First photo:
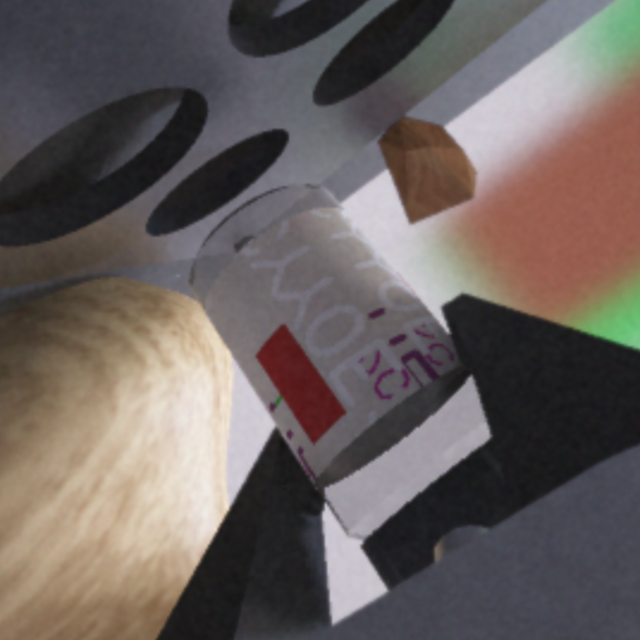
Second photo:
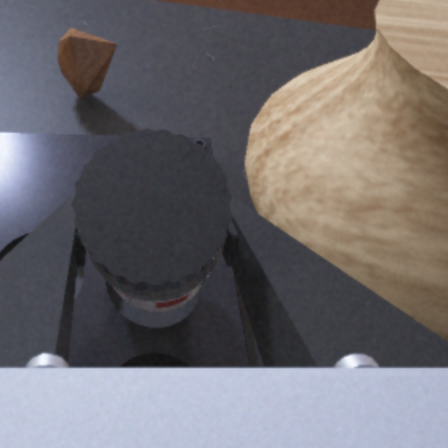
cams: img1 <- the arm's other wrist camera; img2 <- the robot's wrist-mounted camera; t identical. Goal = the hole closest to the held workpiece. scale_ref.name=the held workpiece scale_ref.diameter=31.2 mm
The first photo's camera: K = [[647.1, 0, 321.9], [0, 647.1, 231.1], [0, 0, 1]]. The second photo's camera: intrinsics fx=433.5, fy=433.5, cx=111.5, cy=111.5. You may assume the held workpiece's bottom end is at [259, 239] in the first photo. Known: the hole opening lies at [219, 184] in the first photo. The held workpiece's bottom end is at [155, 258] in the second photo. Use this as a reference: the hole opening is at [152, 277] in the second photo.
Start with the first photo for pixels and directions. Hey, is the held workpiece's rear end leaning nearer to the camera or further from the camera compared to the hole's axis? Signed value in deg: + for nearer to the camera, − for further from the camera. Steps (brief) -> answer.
If it were straight, the held workpiece would be seen about 81° from end-on
It's seen about 62° from end-on
Its rear end leans 81 - 62 = 19° nearer to the camera, so its leading end points further from the camera
Answer: +19
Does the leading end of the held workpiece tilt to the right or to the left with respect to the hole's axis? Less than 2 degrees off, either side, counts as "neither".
neither
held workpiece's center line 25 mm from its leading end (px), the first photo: [337, 344]
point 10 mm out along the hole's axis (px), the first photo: [250, 226]
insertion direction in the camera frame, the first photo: [-0.59, -0.80, 0.11]
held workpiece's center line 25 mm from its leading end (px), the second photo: [154, 242]
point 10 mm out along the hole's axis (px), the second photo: [154, 263]
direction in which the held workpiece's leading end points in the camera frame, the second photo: [0.10, 0.47, 0.88]
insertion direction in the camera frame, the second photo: [0.00, 0.72, 0.69]
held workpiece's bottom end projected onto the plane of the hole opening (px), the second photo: [153, 277]
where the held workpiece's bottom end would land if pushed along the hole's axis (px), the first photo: [219, 184]
